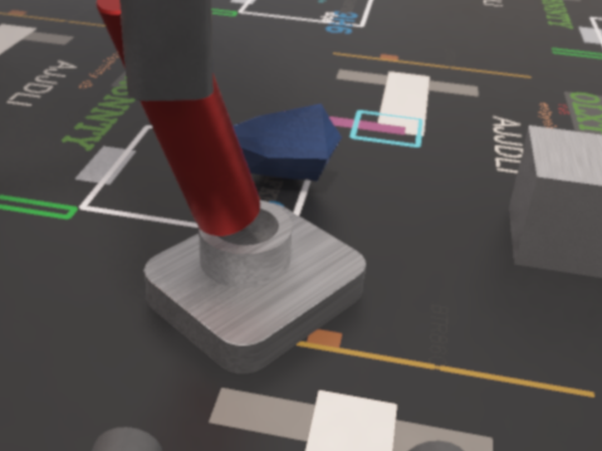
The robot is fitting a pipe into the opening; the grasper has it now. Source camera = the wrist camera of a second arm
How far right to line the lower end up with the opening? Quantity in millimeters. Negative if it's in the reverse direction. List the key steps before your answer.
Lower end at (228, 211), opening at (245, 224)
Gap along the axis ≈ 8.8 mm
Pushed straight in, it lands at (228, 232)
Its miss has a component of 17.3 px left
Scale that way ≈ 2.93 px/mm
Offset = 17.3 / 2.93 = 5.9 mm
So: 5.9
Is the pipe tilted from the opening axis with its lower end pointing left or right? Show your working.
Lower end at (228, 211)
30 mm back along its center line: (199, 142)
If it were straight, that would be at (227, 132)
The difference has a component of 27.6 px left
At about 3.26 px/mm, that's 27.6 / 3.26 = 8.5 mm
Its rear end leans asin(8.5 / 30) = 16° that way, so its lower end points right
So: Right
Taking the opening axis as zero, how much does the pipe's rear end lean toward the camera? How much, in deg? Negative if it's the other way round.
8
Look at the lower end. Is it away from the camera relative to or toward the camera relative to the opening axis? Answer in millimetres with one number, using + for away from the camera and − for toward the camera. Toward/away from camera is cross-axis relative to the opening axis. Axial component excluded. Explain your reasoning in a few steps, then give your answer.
Lower end at (228, 211), opening at (245, 224)
Gap along the axis ≈ 8.8 mm
Pushed straight in, it lands at (228, 232)
Its miss has a component of 7.4 px toward the camera
Scale that way ≈ 1.73 px/mm
Offset = 7.4 / 1.73 = 4.3 mm
So: -4.3
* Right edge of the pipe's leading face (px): (260, 204)
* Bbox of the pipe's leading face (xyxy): [195, 188, 260, 235]
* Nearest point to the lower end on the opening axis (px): (245, 203)
